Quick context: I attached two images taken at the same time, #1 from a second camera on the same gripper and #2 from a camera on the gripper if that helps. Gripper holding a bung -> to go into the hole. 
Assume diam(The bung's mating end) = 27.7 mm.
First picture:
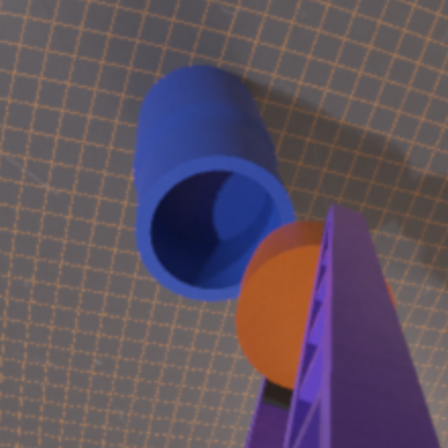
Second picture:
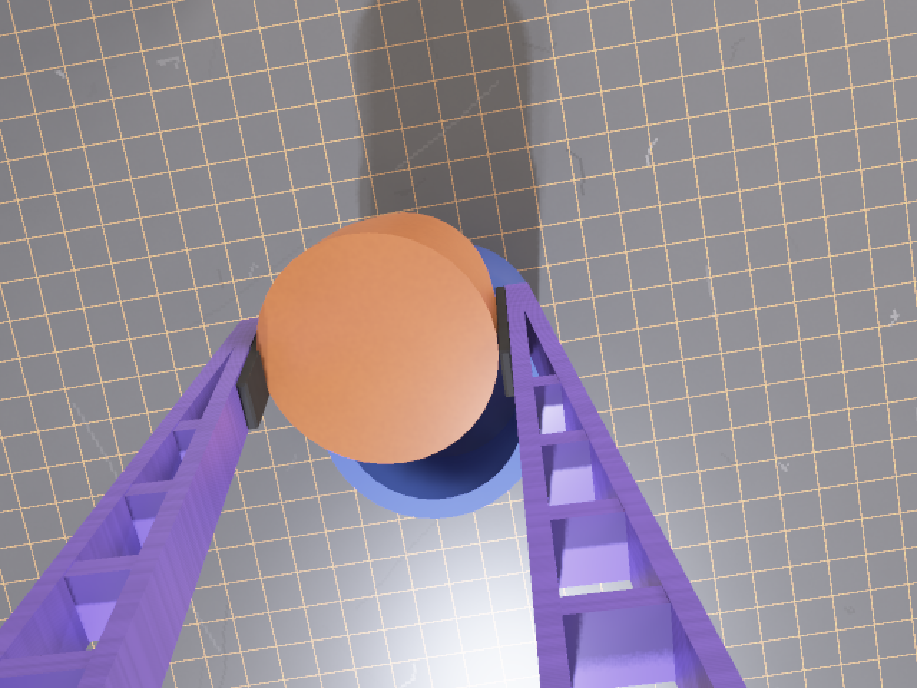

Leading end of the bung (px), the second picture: (407, 295)
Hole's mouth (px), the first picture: (216, 232)
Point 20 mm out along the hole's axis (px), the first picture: (224, 278)

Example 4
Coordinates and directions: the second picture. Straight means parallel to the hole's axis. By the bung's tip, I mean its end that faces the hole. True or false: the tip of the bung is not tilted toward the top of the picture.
False

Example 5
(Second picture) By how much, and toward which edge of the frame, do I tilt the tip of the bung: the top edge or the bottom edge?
9.4° toward the bottom edge

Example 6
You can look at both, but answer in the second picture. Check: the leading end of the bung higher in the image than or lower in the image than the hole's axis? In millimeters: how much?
Higher, 19.0 mm

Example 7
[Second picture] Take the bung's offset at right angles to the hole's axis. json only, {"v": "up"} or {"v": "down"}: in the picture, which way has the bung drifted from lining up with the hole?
{"v": "up"}
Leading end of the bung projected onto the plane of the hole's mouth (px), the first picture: (297, 252)

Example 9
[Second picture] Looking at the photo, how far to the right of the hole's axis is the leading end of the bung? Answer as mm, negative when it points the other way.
-2.5

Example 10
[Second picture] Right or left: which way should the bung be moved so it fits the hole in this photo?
right
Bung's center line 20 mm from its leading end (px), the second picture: (381, 343)
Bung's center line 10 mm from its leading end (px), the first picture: (310, 293)
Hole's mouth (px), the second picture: (431, 410)
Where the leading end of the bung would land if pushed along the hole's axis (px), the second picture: (413, 287)
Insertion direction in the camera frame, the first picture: [-0.26, -0.53, 0.81]
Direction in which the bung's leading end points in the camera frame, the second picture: [0.11, -0.33, 0.94]
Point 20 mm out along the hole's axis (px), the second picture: (421, 445)
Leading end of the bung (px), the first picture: (305, 274)
